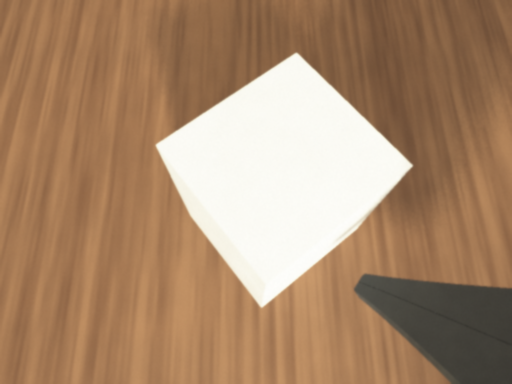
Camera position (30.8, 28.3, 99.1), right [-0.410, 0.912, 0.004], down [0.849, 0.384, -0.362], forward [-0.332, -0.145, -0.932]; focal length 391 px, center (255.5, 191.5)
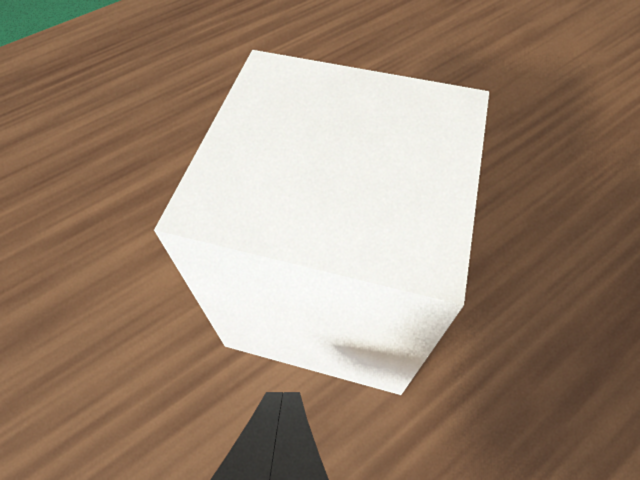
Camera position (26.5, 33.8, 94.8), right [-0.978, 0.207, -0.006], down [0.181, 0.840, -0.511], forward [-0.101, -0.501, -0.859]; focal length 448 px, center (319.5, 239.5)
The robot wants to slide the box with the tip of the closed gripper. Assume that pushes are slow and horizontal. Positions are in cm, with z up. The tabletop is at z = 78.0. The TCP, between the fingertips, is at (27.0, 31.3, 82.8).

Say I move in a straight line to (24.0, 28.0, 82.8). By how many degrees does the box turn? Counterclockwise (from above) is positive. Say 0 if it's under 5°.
19
